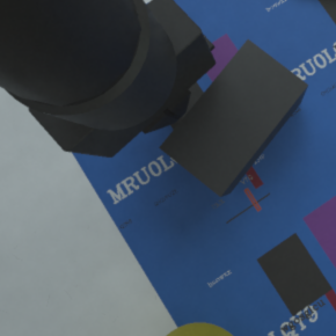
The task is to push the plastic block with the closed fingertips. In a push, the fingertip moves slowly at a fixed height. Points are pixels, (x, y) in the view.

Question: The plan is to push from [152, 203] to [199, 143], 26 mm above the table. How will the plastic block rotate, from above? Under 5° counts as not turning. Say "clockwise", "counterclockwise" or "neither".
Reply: clockwise

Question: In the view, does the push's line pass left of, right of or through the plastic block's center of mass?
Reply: Left of it

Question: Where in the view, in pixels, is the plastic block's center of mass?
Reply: [238, 122]
